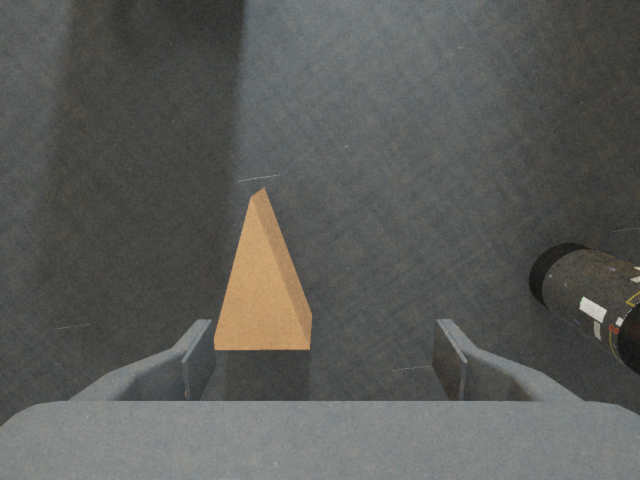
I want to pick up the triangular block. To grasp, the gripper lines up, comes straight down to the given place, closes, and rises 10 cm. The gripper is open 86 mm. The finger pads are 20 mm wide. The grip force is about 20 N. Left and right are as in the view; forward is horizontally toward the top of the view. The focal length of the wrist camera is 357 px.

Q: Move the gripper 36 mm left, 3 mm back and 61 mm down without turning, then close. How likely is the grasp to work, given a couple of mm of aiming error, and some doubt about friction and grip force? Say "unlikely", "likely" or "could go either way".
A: likely

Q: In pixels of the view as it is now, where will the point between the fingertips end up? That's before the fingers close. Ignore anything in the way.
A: (258, 288)

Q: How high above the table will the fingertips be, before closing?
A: 35 mm

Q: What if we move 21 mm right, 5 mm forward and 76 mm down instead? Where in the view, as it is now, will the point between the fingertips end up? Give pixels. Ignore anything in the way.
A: (359, 267)
